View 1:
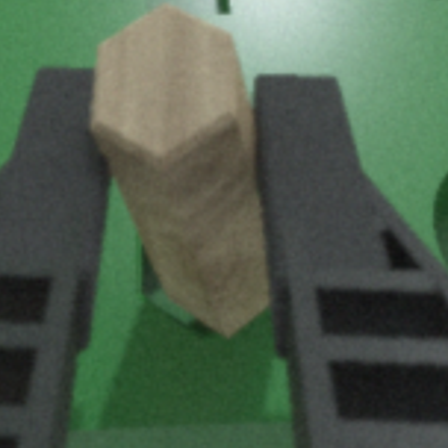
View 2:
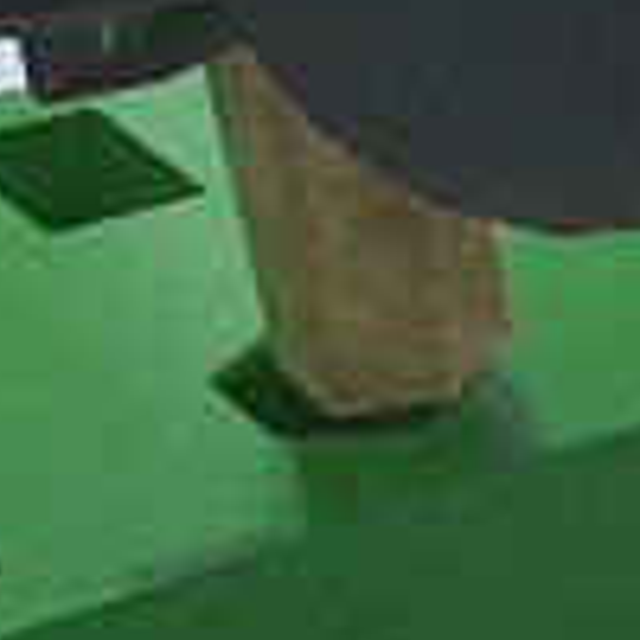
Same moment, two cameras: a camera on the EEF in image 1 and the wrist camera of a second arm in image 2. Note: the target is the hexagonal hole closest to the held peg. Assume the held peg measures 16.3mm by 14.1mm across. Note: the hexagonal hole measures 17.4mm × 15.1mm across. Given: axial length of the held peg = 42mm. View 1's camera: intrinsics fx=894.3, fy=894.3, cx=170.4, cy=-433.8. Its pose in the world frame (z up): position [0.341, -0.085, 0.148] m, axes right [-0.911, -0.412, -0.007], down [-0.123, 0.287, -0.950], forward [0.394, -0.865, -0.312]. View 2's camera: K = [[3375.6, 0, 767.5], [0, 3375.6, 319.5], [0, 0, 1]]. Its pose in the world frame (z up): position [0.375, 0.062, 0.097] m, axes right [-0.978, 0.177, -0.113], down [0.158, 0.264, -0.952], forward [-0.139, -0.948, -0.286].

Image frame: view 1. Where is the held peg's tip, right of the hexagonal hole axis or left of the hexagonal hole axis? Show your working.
Tip at (225, 257), hexagonal hole at (200, 247)
Gap along the axis ≈ 1.4 mm
Pushed straight in, it lands at (225, 262)
Its miss has a component of 25.5 px right
Scale that way ≈ 8.0 px/mm
Offset = 25.5 / 8.0 = 3.2 mm
=> right
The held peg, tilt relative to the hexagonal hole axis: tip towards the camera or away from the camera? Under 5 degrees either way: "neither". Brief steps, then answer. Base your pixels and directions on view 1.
Tip at (225, 257)
30 mm back along its center line: (184, 138)
If it were straight, that would be at (234, 129)
The difference has a component of 11.6 px towards the camera
At about 9.91 px/mm, that's 11.6 / 9.91 = 1.2 mm
Its back end leans asin(1.2 / 30) = 2° that way, so its tip points away from the camera
=> neither
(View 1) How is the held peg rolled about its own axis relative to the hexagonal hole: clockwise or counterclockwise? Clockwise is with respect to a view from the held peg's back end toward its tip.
clockwise
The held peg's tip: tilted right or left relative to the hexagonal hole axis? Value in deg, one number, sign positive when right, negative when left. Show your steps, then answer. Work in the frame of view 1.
Tip at (225, 257)
30 mm back along its center line: (184, 138)
If it were straight, that would be at (234, 129)
The difference has a component of 49.8 px left
At about 9.42 px/mm, that's 49.8 / 9.42 = 5.3 mm
Its back end leans asin(5.3 / 30) = 10° that way, so its tip points right
=> 10
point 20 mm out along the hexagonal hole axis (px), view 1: (203, 167)
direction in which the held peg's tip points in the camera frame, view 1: [0.18, 0.83, 0.53]
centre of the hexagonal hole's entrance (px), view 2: (345, 376)
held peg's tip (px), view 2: (395, 356)
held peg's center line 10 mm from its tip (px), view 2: (368, 232)
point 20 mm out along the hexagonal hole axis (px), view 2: (334, 105)
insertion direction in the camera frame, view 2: [-0.02, 0.89, 0.46]
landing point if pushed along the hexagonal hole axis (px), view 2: (395, 374)
